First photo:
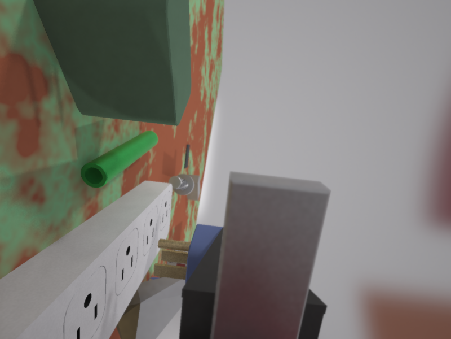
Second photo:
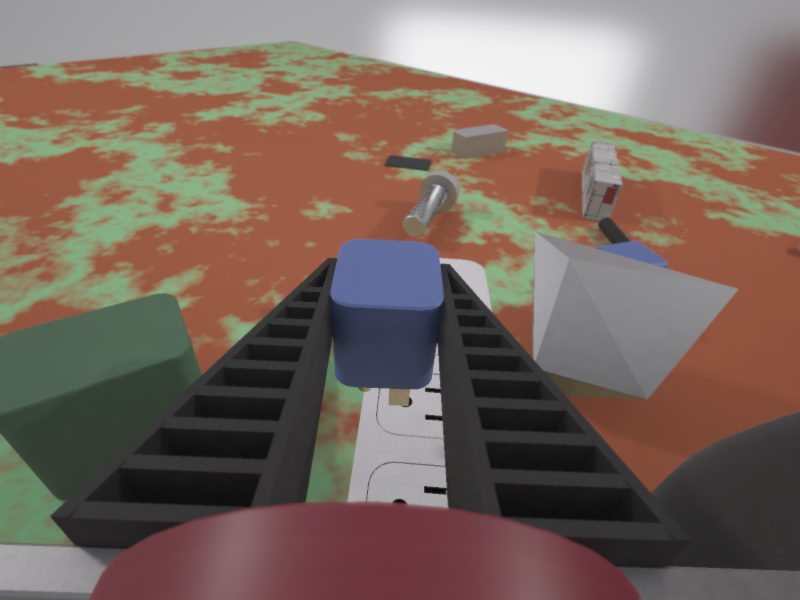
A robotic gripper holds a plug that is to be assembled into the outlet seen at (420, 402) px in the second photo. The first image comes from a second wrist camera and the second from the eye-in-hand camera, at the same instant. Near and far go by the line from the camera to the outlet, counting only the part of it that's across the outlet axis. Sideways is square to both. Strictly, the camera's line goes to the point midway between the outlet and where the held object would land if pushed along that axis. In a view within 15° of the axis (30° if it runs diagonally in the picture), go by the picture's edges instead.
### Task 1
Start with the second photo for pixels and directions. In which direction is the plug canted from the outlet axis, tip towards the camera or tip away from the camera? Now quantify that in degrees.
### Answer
0 degrees
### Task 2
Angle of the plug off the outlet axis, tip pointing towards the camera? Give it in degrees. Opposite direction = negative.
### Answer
0
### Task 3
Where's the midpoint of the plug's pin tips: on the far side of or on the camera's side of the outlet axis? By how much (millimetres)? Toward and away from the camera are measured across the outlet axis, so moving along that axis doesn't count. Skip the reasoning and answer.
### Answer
12.1 mm to the camera's side
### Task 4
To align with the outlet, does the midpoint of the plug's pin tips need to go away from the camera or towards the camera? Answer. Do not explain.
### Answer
away
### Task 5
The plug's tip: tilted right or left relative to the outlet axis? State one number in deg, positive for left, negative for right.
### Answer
0
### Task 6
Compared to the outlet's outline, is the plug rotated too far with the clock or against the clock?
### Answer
against
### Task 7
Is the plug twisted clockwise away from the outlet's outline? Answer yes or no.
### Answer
No
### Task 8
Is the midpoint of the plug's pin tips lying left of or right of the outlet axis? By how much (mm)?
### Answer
13.7 mm left
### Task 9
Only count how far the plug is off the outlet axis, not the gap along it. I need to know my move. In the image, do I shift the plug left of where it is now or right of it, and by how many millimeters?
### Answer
Right of it, 13.7 mm
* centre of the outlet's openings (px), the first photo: (127, 259)
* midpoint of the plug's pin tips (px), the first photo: (158, 253)
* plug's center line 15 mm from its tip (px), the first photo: (186, 256)
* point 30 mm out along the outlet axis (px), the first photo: (178, 266)
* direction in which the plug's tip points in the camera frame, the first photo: [-0.99, -0.12, 0.02]
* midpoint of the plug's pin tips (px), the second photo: (382, 387)
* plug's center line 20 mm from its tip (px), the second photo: (385, 344)
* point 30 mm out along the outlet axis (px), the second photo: (428, 345)
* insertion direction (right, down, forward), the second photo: [-0.05, 0.79, 0.61]
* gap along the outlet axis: 20.8 mm
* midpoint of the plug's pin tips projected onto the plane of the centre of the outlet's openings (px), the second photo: (381, 426)
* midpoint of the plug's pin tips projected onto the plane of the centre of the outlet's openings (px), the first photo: (119, 248)
